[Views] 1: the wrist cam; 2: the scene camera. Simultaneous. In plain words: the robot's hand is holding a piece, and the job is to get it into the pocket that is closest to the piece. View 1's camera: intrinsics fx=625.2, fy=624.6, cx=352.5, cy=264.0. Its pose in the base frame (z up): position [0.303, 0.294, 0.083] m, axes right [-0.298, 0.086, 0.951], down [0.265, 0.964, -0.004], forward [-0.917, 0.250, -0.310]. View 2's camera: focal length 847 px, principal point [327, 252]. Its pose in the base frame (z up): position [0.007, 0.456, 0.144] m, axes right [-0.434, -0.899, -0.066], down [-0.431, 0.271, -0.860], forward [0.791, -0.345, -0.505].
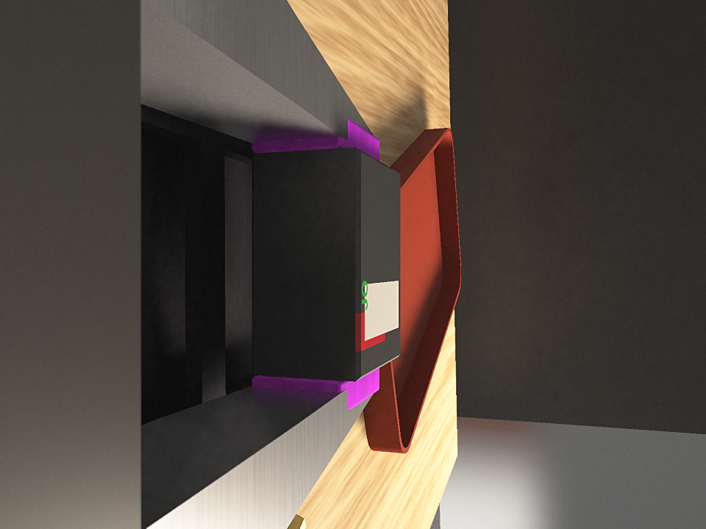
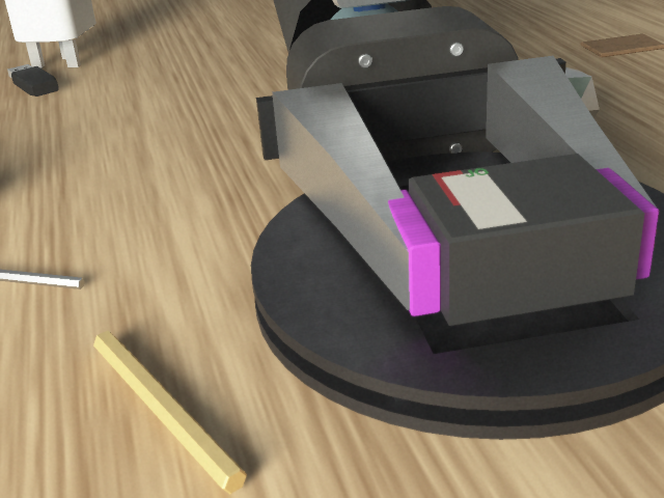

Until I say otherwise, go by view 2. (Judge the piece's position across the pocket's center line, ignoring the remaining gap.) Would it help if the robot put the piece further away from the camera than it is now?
No
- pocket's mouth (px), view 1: [267, 273]
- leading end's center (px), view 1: [284, 264]
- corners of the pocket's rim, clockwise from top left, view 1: [224, 149], [299, 175], [300, 368], [225, 399]
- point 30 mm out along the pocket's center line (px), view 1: [381, 273]
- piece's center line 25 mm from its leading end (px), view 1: [380, 264]
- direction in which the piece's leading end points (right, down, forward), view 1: [-0.95, 0.00, 0.31]
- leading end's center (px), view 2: [515, 276]
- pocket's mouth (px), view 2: [507, 292]
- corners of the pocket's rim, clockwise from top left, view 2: [391, 268], [569, 241], [639, 319], [433, 354]
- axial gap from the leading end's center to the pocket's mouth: 4.8 mm
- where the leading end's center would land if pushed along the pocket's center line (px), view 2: [515, 290]
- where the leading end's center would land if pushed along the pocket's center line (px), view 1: [267, 264]
